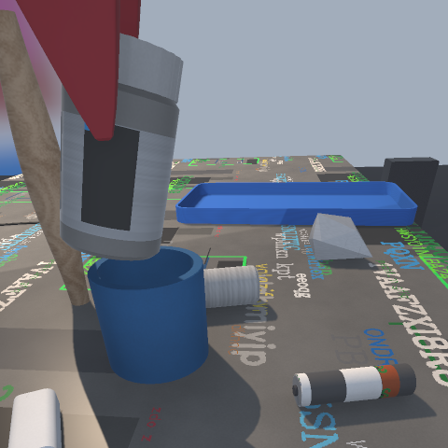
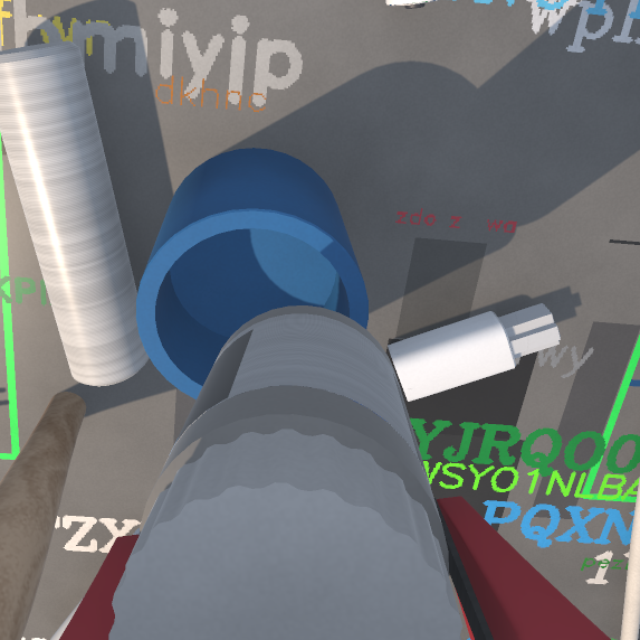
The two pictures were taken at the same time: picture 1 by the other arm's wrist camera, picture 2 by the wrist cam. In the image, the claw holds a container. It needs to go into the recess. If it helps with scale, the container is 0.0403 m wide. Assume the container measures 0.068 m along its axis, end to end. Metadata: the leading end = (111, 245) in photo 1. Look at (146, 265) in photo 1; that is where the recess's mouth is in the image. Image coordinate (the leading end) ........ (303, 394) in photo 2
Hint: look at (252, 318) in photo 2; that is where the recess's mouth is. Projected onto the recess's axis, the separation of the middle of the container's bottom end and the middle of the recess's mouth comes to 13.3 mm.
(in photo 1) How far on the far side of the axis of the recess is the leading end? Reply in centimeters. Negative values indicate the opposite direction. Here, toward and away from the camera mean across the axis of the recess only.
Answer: -0.77
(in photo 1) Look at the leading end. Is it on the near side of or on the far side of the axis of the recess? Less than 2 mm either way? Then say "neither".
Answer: Near side
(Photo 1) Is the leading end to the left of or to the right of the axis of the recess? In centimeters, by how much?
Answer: Left, 1.33 cm
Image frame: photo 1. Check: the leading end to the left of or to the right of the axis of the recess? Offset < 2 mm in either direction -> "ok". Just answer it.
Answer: Left
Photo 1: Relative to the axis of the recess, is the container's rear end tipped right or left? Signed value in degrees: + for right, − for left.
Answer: 16
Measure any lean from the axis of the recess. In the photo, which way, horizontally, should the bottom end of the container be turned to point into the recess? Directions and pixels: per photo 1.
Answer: Right
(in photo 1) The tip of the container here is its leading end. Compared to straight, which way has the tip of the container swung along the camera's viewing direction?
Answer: Toward the camera
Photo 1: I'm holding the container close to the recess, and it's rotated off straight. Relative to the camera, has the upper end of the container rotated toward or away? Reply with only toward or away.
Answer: away
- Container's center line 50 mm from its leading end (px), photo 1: (122, 107)
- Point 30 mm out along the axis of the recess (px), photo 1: (135, 197)
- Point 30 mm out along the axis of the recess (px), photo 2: (251, 403)
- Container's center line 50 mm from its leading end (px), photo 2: (291, 544)
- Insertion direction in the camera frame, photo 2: [-0.01, -0.36, 0.93]
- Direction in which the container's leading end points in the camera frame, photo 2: [0.10, -0.11, 0.99]
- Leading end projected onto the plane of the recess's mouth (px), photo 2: (299, 358)
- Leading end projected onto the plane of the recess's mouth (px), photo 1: (117, 275)
